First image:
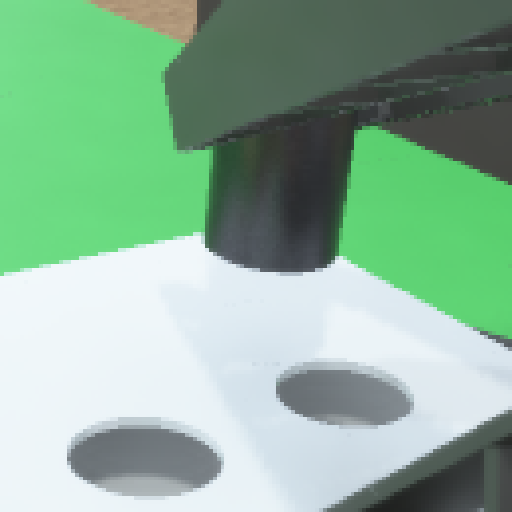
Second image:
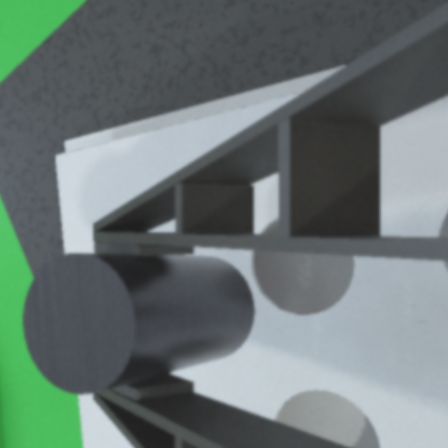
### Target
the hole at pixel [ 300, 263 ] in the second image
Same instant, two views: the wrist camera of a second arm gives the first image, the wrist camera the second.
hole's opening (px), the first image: (344, 392)
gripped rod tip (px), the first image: (270, 246)
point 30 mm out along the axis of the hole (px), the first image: (367, 220)
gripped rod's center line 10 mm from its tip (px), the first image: (278, 185)
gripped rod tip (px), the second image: (205, 307)
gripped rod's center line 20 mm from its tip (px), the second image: (155, 313)
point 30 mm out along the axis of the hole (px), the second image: (246, 267)
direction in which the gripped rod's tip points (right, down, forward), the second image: [0.59, 0.05, 0.80]
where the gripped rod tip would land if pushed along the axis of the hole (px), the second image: (247, 300)
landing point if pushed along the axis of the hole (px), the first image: (258, 369)
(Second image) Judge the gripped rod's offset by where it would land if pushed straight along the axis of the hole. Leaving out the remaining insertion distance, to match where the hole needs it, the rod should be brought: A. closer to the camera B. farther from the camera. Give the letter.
A
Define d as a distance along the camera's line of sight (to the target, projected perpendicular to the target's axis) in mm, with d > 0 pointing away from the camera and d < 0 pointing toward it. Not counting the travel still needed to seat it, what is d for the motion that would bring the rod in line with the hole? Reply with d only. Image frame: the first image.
-4.8
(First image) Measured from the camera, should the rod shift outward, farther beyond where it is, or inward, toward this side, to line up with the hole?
Inward
